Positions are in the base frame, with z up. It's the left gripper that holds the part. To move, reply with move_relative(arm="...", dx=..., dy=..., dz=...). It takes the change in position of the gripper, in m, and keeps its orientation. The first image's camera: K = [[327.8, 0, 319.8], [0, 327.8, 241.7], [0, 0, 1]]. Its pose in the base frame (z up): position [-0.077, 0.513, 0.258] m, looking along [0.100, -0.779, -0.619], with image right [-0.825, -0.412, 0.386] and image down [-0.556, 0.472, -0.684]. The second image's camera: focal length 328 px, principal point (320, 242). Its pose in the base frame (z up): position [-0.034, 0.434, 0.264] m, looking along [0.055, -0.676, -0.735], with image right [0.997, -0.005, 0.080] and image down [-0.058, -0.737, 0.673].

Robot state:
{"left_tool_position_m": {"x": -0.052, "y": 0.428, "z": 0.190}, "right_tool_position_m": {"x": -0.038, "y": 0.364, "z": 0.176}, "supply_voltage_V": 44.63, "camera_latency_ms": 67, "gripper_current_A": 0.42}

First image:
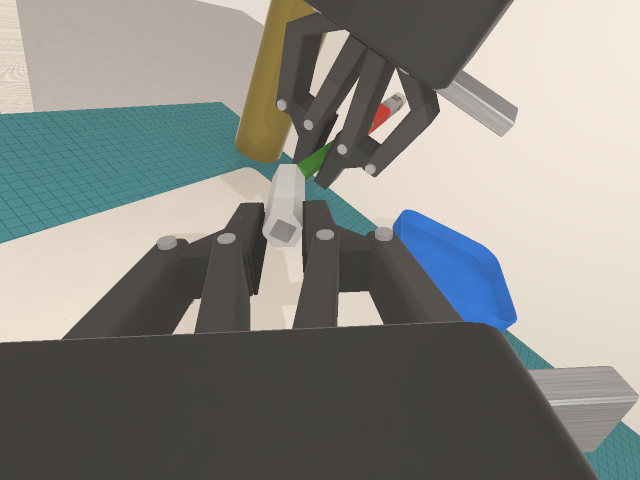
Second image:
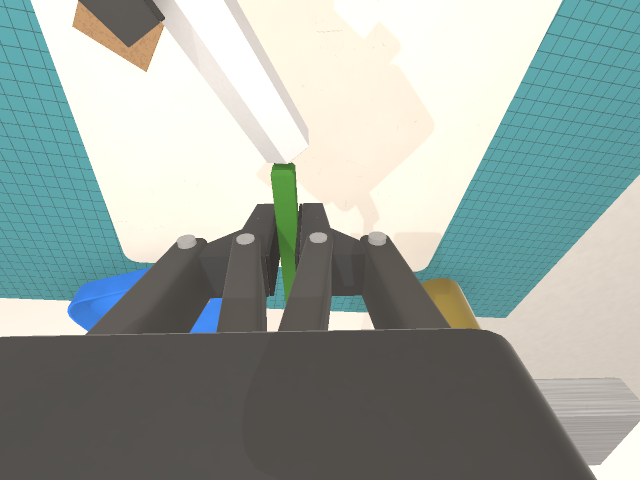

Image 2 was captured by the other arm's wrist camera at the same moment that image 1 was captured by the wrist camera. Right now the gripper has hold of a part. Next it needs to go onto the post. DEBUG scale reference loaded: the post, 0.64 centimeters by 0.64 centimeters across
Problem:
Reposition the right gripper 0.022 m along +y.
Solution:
move_relative(arm="right", dx=0.000, dy=0.022, dz=0.000)
